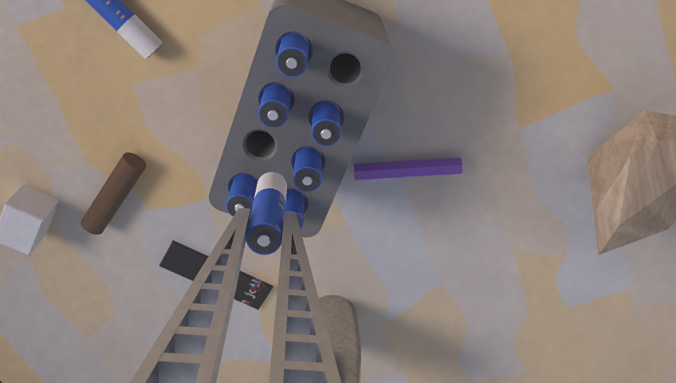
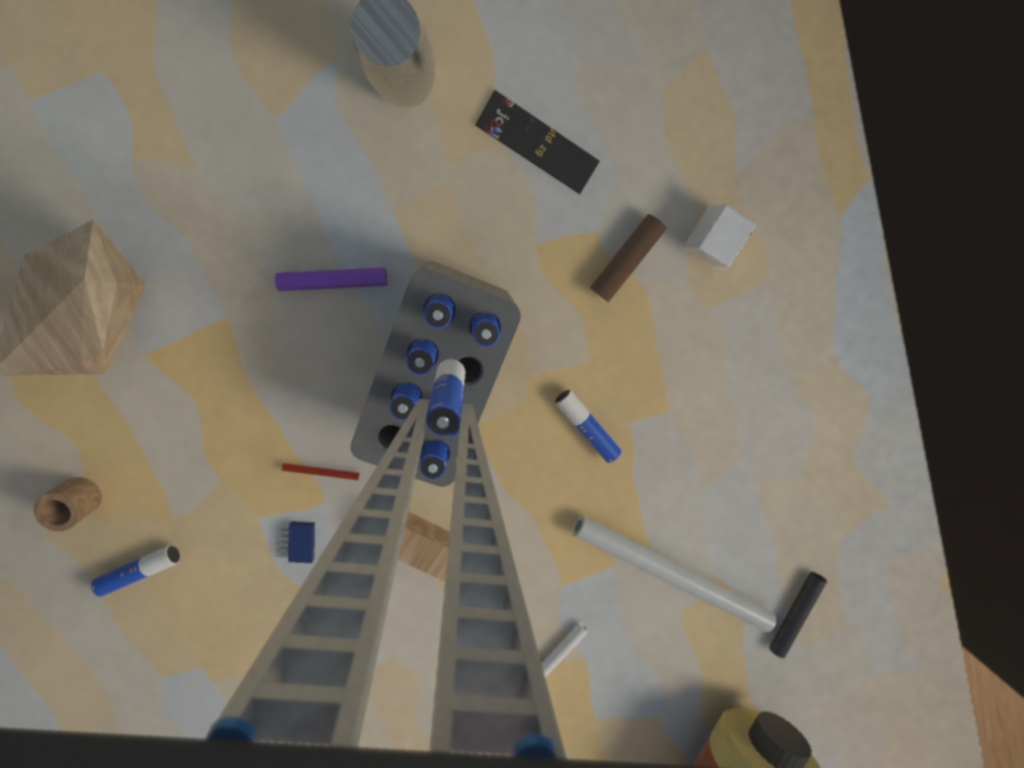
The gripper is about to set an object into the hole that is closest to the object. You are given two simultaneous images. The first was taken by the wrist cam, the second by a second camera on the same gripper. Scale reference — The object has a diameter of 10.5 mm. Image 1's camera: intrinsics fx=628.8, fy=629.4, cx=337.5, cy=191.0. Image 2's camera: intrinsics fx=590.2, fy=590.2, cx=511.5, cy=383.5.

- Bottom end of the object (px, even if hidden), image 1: (272, 185)
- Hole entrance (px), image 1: (260, 145)
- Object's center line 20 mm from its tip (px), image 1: (268, 207)
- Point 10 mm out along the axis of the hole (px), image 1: (257, 156)
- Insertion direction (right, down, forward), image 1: [-0.01, -0.46, 0.89]
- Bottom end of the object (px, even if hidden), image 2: (450, 372)
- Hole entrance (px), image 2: (467, 370)
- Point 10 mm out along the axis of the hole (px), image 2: (467, 376)
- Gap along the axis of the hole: 24 mm
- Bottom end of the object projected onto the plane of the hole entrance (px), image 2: (452, 358)
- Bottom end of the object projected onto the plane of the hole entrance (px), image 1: (277, 157)
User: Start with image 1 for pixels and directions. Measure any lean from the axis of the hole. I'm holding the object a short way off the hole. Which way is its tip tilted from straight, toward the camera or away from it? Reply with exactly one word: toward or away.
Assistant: away
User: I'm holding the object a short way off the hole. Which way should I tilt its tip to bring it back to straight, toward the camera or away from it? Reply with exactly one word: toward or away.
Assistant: toward
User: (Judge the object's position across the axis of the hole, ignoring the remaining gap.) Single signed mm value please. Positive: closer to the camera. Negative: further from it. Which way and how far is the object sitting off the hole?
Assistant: -4
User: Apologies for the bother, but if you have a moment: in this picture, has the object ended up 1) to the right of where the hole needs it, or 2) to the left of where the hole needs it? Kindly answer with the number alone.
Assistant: 1
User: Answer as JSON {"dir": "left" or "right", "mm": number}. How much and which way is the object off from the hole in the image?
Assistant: {"dir": "right", "mm": 7}
